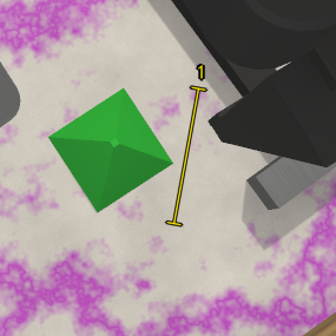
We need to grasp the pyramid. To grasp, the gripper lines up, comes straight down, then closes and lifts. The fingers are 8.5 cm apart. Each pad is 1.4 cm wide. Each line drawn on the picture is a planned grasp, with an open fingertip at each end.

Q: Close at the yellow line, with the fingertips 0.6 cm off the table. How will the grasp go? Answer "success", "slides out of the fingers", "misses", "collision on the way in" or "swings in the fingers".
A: misses
